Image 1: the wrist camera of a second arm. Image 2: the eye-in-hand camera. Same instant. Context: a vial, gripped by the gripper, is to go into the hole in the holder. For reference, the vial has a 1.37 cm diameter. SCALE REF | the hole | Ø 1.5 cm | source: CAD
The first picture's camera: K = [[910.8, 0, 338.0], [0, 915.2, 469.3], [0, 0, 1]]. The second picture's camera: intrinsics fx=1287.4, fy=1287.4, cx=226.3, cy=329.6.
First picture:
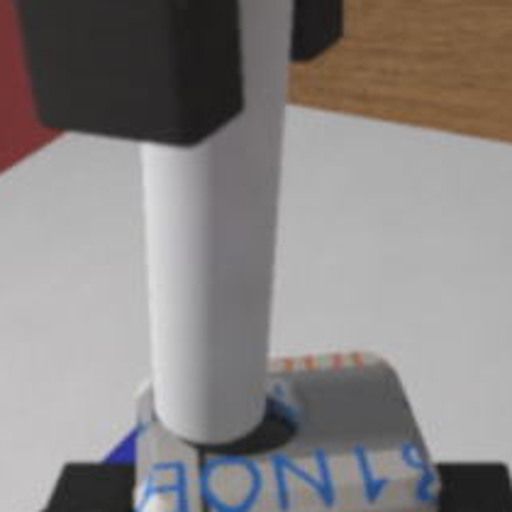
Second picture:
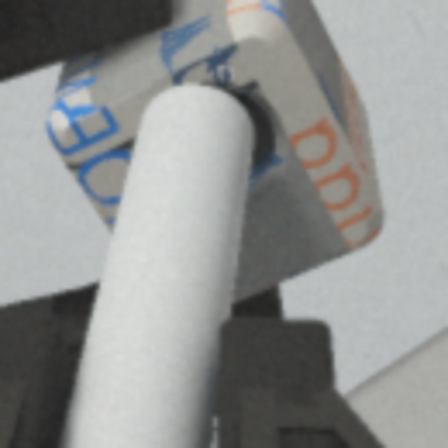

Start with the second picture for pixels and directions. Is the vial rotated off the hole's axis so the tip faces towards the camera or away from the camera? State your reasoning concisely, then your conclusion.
If it were straight, the vial would be seen about 27° from end-on
It's seen about 35° from end-on
Its back end leans 35 - 27 = 8° away from the camera, so its tip points towards the camera
So: Towards
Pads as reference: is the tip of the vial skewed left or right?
Right
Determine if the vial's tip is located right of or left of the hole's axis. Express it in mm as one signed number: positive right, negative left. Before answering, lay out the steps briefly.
Tip at (198, 129), hole at (215, 149)
Gap along the axis ≈ 1.1 mm
Pushed straight in, it lands at (198, 125)
Its miss has a component of 18.2 px left
Scale that way ≈ 8.21 px/mm
Offset = 18.2 / 8.21 = 2.2 mm
So: -2.2
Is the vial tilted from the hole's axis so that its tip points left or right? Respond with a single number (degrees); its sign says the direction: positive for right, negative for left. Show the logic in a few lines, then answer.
Tip at (198, 129)
30 mm back along its center line: (166, 293)
If it were straight, that would be at (189, 263)
The difference has a component of 21.4 px left
At about 9.76 px/mm, that's 21.4 / 9.76 = 2.2 mm
Its back end leans asin(2.2 / 30) = 4° that way, so its tip points right
So: 4
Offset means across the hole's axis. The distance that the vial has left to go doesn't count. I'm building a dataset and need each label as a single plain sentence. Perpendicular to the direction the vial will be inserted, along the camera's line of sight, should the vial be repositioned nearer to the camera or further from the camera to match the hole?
It should be repositioned further from the camera.
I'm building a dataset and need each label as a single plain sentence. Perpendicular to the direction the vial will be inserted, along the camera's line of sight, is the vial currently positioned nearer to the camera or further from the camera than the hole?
It is positioned nearer to the camera.
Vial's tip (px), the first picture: (210, 409)
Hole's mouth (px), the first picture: (241, 412)
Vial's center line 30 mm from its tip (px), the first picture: (212, 193)
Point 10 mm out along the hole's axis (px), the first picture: (236, 345)
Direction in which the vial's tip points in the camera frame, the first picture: [-0.11, 0.69, 0.71]
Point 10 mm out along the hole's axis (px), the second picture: (213, 189)
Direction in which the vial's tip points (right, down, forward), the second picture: [0.09, -0.68, 0.73]
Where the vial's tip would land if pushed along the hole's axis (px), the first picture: (211, 416)
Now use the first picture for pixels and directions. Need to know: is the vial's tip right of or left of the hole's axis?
Left
